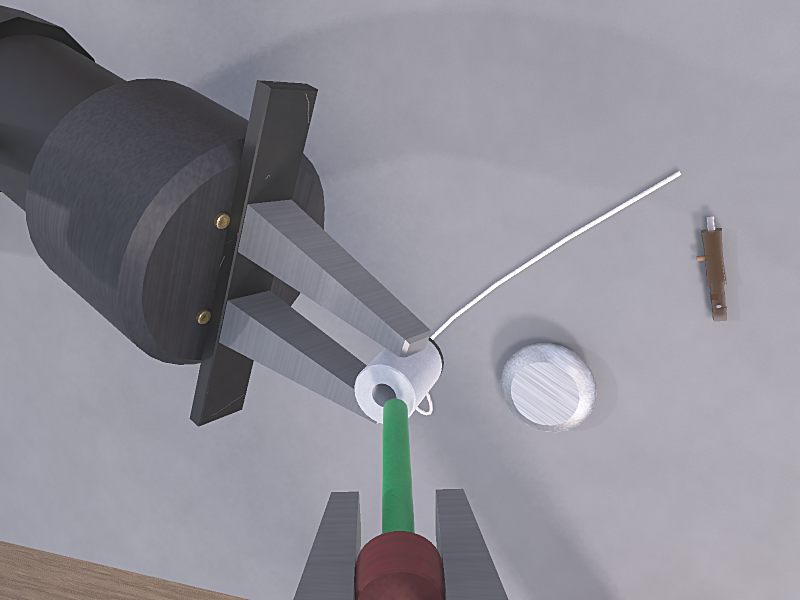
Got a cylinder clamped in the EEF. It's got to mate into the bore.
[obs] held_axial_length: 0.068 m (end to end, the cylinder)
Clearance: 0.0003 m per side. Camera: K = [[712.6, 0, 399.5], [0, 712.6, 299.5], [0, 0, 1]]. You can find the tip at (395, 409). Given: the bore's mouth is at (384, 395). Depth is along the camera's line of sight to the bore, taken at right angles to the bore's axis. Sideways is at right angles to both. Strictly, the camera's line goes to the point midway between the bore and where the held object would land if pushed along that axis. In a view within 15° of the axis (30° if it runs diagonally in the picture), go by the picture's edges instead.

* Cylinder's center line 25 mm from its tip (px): (396, 463)
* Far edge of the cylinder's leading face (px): (388, 418)
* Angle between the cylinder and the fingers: 6 deg
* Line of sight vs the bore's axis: 35 deg
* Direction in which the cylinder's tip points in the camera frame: [-0.02, -0.35, 0.94]
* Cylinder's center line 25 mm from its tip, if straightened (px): (355, 459)
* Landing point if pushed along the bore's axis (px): (399, 404)
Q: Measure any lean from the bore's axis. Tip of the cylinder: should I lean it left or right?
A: Right.
